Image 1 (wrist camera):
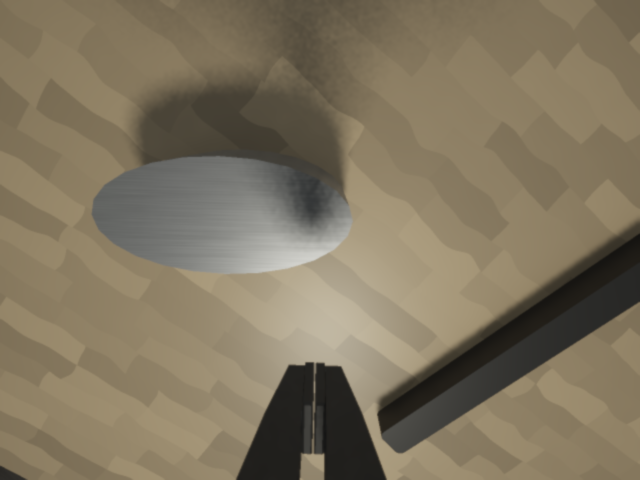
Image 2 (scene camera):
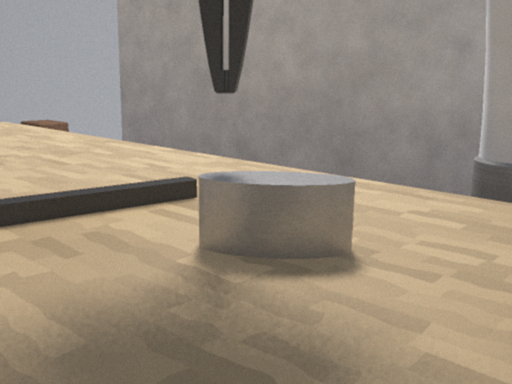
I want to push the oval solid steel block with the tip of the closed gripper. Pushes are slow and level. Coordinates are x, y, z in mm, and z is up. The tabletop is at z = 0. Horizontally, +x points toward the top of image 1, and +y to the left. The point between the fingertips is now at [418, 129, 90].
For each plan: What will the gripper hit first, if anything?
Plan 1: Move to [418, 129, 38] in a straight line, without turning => Nothing
